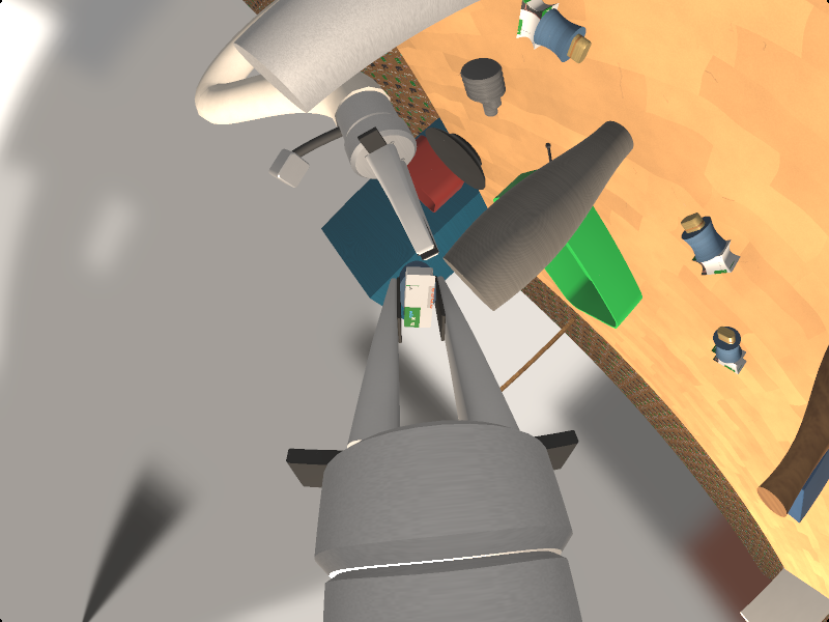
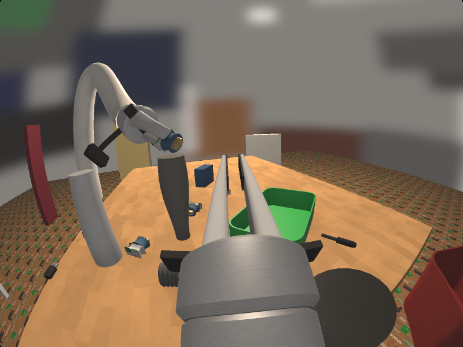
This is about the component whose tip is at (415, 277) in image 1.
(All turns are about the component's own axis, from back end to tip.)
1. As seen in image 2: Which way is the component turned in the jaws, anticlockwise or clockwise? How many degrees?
5° anticlockwise
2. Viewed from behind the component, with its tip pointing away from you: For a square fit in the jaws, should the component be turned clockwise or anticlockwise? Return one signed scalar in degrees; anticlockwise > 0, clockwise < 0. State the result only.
5
